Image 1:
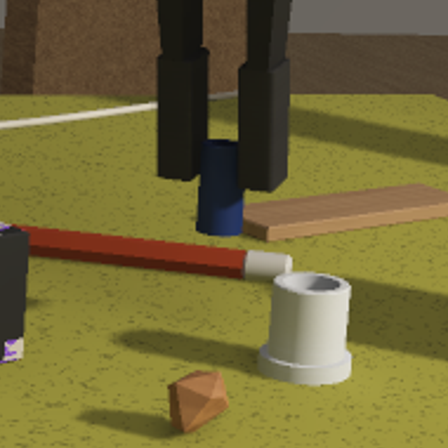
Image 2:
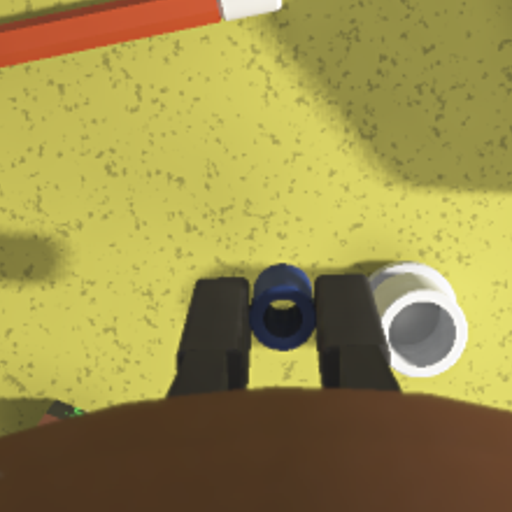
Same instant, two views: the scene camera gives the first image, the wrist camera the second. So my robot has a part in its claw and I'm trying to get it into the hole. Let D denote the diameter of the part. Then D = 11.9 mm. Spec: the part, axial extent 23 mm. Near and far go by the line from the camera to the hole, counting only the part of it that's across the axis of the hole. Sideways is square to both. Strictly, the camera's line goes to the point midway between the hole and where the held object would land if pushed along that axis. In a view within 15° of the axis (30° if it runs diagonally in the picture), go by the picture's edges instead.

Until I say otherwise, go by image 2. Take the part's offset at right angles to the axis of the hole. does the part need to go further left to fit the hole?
no
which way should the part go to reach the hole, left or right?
right
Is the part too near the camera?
Yes
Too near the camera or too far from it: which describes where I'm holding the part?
Too near the camera.
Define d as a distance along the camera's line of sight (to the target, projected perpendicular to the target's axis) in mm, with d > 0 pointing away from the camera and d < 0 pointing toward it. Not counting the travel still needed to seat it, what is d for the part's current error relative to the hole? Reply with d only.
-21.6
